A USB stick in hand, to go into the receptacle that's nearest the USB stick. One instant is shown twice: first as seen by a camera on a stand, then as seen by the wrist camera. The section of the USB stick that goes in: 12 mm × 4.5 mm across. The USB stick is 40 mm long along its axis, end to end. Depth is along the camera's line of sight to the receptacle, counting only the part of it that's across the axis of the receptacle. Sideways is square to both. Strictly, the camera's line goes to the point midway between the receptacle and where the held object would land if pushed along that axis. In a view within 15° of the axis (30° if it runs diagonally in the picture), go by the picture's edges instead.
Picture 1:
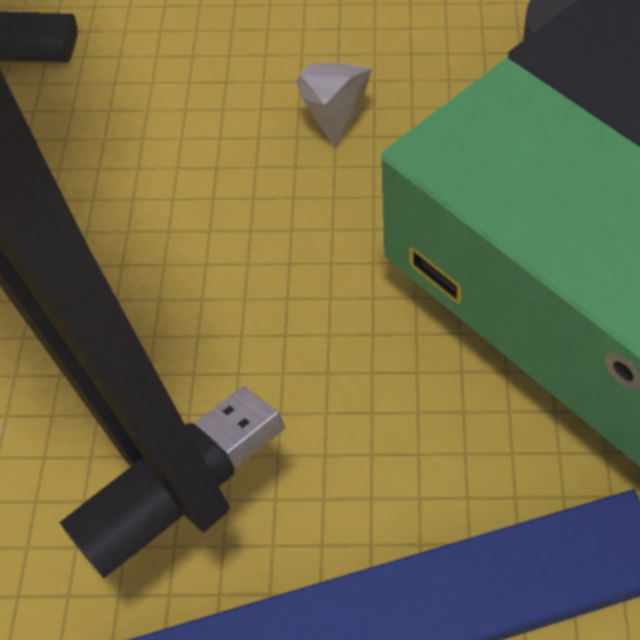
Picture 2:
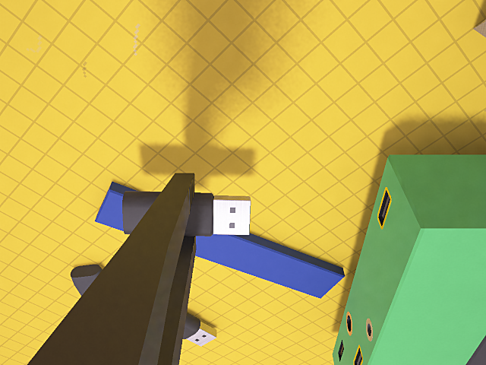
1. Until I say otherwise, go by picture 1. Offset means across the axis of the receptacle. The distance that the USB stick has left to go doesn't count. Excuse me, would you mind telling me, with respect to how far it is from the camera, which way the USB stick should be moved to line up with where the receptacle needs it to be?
Farther from the camera
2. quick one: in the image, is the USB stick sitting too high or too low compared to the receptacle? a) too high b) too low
a
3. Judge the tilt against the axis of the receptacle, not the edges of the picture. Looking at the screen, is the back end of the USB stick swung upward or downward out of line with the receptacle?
upward
